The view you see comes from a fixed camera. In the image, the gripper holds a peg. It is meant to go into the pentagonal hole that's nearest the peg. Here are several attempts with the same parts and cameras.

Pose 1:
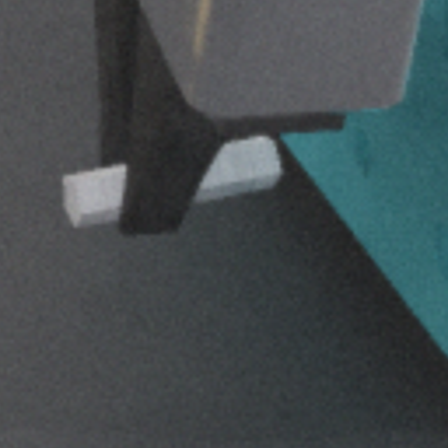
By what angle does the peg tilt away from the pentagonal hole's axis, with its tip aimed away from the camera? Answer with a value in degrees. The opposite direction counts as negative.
6
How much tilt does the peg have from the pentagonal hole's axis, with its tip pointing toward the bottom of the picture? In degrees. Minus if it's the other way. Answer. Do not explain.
-3
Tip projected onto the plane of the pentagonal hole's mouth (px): [359, 146]
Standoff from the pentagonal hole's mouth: 15.0 mm

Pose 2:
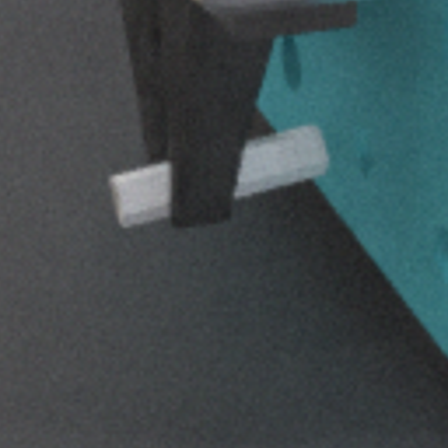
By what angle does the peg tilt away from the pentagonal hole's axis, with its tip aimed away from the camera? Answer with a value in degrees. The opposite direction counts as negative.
-5
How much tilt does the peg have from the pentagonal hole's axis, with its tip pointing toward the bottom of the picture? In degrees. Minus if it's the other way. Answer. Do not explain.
-6
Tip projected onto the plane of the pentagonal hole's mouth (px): [363, 141]
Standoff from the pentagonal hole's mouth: 7.3 mm

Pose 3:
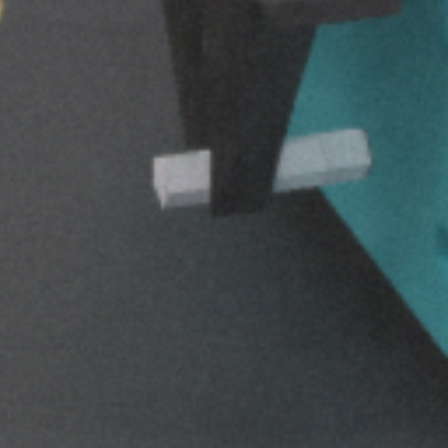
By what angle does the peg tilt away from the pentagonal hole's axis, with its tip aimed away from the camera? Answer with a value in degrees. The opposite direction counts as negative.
0
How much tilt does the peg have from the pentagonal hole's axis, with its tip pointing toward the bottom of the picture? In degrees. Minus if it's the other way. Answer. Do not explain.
0
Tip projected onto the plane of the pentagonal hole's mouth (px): [362, 152]
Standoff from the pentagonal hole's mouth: 0.1 mm

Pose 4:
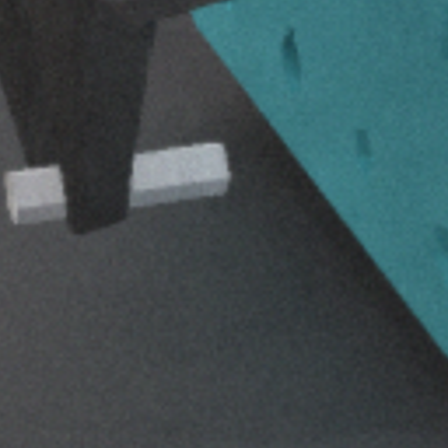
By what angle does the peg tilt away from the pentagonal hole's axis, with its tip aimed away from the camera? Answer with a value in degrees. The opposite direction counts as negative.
0
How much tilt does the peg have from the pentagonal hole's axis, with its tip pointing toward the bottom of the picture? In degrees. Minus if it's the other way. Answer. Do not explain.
0
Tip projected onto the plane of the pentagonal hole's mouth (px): [365, 145]
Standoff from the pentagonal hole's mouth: 23.9 mm

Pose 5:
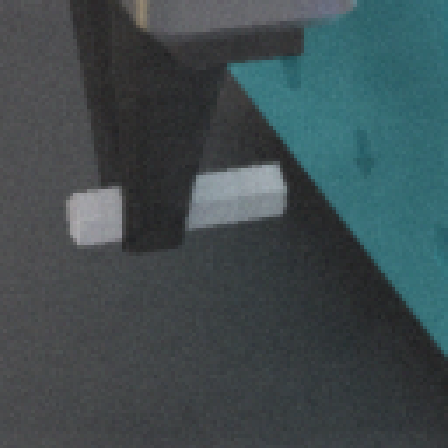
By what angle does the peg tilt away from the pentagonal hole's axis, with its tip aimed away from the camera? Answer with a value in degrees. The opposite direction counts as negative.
2
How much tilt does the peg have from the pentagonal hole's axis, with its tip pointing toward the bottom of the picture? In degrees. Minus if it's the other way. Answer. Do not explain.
0
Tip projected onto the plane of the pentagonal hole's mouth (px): [362, 175]
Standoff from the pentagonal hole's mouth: 14.3 mm

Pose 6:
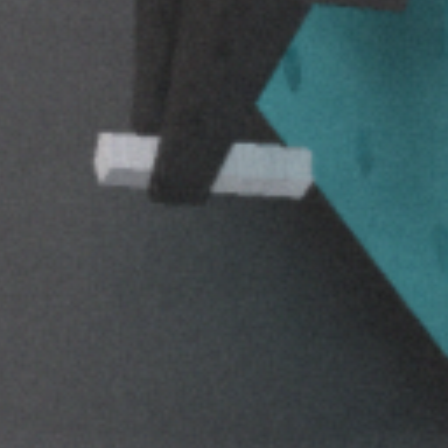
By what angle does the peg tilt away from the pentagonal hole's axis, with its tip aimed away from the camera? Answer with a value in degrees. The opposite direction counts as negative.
6
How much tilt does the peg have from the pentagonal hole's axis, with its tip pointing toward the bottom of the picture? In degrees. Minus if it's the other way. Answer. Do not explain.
12
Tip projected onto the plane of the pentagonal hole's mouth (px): [363, 161]
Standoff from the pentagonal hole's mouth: 10.1 mm

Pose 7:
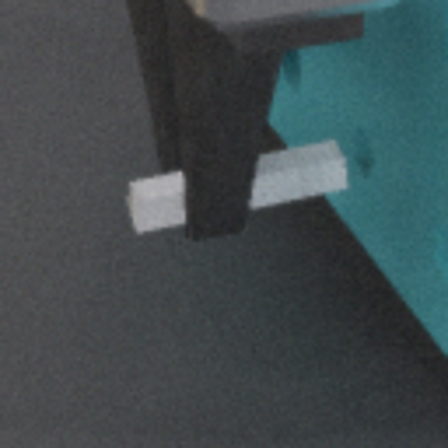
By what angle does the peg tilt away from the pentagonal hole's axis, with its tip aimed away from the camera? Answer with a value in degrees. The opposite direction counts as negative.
-2
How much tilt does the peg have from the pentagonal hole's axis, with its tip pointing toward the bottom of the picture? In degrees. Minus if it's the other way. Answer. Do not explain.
-3
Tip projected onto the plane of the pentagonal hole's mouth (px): [372, 161]
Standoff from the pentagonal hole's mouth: 5.6 mm

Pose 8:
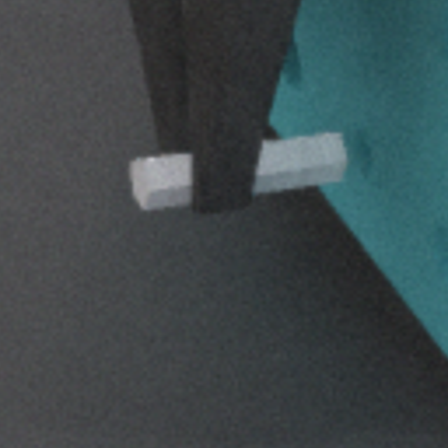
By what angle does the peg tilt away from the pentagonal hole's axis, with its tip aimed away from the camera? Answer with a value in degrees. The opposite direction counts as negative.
6
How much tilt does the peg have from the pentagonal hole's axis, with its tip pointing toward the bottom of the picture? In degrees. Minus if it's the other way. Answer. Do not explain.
0
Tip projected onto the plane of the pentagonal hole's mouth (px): [362, 150]
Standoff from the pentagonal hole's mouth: 4.4 mm
